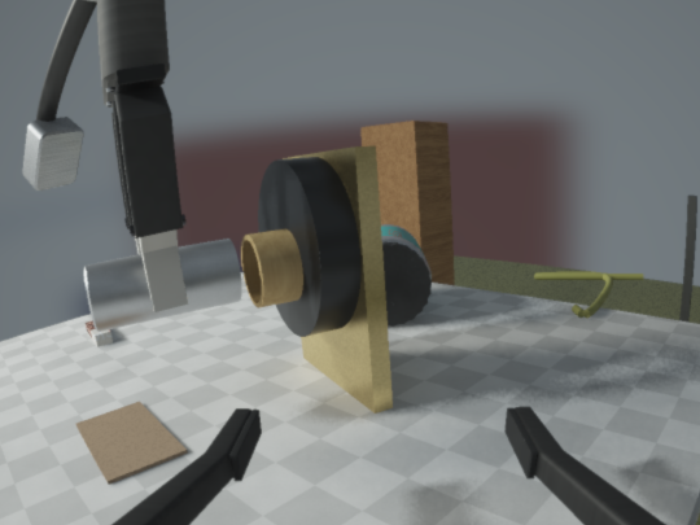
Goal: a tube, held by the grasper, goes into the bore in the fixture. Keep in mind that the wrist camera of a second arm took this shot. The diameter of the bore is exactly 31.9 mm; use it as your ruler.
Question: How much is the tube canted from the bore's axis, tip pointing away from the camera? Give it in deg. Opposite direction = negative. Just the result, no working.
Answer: 0.3

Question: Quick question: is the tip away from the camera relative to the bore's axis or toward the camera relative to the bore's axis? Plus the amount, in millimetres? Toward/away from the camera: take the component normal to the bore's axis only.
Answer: Unclear from this view: probably between 9.0 mm toward and 3.0 mm away. A closer look or another angle would help.
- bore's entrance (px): (251, 271)
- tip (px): (232, 270)
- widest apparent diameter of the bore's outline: 64 px
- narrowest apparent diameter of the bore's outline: 16 px
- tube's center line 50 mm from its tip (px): (133, 289)
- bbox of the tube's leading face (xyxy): [224, 238, 241, 301]
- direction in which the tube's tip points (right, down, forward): [0.86, -0.21, 0.47]
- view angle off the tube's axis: 77.5 degrees
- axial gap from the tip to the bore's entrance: 8.9 mm
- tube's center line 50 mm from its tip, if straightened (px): (133, 289)
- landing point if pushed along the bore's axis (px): (250, 267)
